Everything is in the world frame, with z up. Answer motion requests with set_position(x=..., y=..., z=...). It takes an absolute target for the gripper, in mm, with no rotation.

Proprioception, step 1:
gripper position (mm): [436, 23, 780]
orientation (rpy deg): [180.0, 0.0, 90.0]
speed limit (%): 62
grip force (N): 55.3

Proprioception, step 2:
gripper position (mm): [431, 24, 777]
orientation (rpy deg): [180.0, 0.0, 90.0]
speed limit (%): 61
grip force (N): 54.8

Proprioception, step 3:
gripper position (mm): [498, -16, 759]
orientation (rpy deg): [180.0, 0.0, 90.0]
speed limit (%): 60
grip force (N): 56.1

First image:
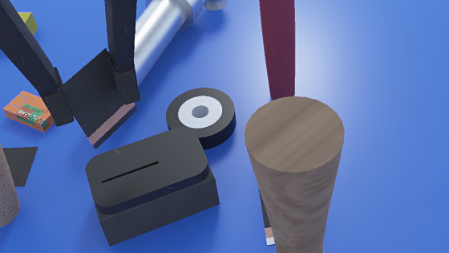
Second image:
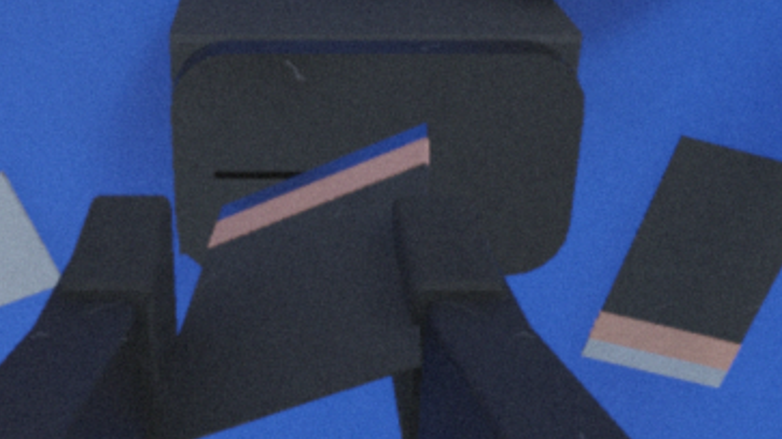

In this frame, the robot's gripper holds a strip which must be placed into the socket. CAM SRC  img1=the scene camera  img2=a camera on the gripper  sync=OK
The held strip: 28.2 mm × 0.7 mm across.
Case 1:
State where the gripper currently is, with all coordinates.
[498, -16, 759]

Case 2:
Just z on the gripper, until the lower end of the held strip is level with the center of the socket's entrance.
set_position(x=498, y=-16, z=738)

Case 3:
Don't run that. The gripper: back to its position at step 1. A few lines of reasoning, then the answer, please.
Now at [498, -16, 759]
Move by [-62, 39, 21]
x: 498 - 62 = 436
y: -16 + 39 = 23
z: 759 + 21 = 780
Answer: set_position(x=436, y=23, z=780)
